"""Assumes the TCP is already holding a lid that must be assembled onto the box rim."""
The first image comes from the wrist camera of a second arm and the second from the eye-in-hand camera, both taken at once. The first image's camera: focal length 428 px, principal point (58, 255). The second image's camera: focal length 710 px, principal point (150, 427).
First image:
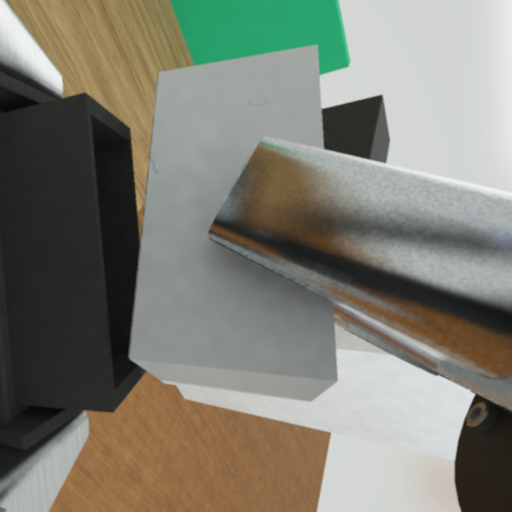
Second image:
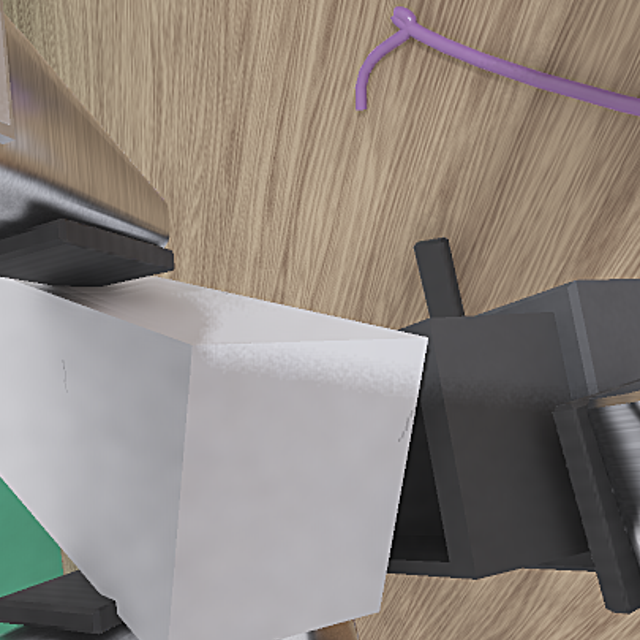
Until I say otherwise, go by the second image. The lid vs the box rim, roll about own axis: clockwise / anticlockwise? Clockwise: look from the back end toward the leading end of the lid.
Clockwise

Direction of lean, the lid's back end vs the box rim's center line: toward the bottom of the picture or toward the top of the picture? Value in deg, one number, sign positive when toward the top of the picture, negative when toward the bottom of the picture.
+1

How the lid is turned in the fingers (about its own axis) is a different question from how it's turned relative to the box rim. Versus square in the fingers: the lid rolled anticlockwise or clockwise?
Clockwise

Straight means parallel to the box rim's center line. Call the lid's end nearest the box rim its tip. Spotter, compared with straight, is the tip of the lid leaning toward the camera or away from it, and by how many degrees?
Away from the camera, 4°

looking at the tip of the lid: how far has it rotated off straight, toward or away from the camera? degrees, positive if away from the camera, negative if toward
+4°

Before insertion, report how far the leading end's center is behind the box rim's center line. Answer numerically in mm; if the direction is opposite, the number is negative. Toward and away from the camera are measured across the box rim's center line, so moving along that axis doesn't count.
+2.9

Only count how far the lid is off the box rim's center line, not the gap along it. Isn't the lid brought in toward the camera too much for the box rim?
No
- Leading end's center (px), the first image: (160, 233)
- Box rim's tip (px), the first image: (123, 250)
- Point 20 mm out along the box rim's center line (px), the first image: (247, 240)
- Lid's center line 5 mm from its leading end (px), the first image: (187, 232)
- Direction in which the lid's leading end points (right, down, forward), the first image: [-0.91, 0.00, 0.42]
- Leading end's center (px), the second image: (247, 410)
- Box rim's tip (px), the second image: (302, 468)
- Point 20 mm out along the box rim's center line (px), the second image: (155, 490)
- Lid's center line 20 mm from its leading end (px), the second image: (101, 423)
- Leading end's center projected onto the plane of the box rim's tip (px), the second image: (280, 407)
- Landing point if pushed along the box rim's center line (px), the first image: (134, 235)

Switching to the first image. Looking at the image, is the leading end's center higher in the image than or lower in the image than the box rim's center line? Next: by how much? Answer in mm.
Higher, 2.4 mm

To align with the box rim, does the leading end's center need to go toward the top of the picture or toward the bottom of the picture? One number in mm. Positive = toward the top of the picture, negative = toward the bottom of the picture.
-2.4

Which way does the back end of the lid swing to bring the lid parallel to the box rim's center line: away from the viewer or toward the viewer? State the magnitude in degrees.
0°

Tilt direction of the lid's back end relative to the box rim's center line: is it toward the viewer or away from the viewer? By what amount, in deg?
0°
